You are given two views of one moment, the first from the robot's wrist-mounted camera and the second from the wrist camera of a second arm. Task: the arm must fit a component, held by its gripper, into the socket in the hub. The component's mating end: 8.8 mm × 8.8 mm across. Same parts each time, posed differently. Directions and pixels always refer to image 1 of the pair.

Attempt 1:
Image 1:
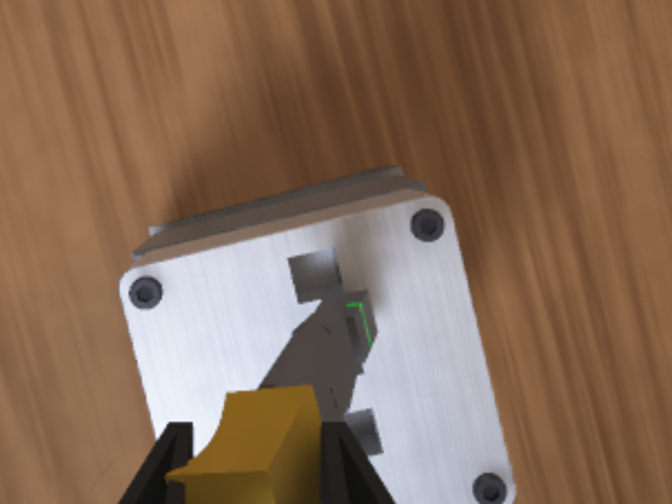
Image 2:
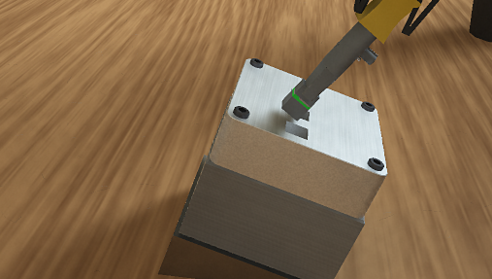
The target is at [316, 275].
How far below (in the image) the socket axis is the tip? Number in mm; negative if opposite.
6.8
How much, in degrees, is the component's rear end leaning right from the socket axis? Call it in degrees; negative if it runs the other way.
-17.9
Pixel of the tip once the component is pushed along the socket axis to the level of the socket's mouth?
[350, 309]
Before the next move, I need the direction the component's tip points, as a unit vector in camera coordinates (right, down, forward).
[0.32, -0.22, 0.92]

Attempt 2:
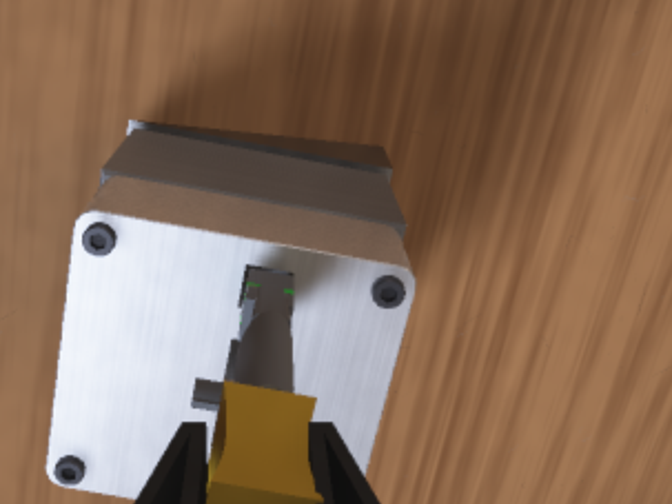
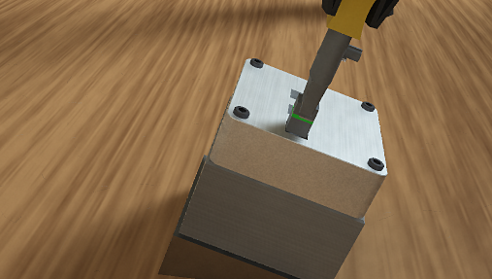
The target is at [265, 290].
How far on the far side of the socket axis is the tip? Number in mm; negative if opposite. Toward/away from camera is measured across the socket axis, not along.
0.1
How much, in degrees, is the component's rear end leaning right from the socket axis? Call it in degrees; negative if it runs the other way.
0.1
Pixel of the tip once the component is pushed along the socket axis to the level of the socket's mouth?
[267, 290]
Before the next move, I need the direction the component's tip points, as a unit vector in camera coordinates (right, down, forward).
[0.03, -0.30, 0.95]

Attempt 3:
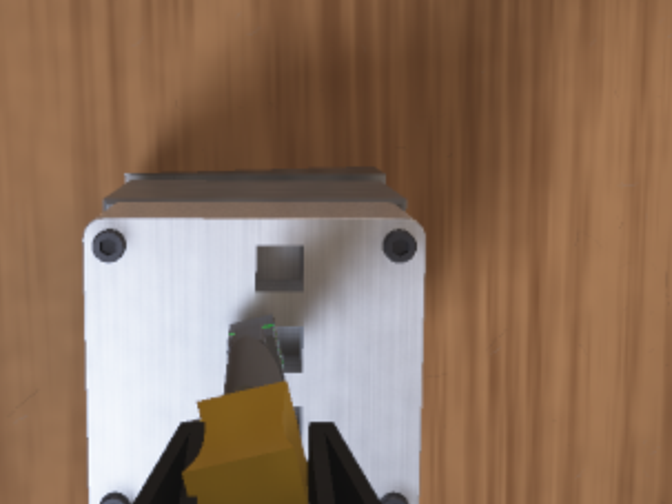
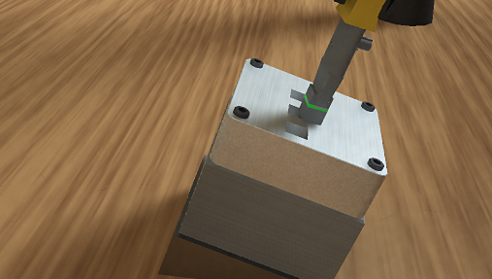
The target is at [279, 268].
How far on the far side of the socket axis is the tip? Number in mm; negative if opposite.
14.0
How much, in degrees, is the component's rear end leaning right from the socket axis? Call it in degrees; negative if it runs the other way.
0.0
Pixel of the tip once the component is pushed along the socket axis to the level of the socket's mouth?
[256, 338]
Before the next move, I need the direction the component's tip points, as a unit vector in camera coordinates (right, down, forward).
[0.00, -0.10, 0.99]
